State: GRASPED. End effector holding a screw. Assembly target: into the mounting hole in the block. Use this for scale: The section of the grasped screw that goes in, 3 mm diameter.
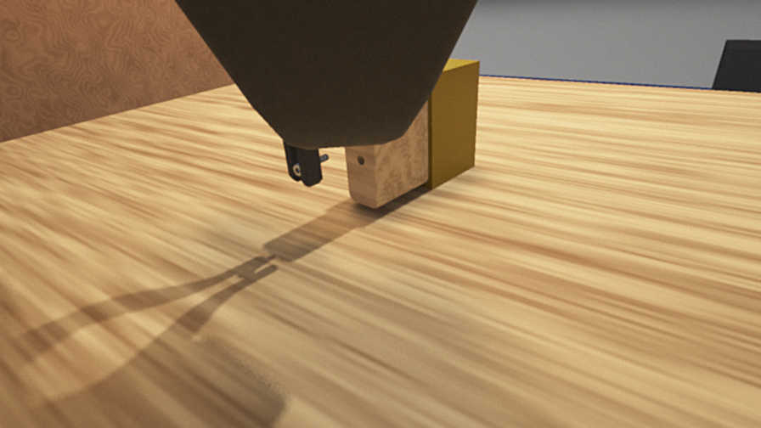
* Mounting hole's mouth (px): (360, 160)
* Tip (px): (326, 156)
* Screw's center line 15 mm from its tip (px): (300, 169)
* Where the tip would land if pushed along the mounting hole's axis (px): (358, 144)
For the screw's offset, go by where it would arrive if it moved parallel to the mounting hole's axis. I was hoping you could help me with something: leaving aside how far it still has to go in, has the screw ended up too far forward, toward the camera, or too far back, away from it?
forward
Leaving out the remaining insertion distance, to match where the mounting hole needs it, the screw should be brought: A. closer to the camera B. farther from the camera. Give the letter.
B
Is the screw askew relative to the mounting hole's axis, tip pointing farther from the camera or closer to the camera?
Farther
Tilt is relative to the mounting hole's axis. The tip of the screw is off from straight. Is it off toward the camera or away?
away
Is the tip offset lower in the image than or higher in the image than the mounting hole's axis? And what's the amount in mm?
Higher, 6.7 mm
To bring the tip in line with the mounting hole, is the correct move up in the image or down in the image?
Down
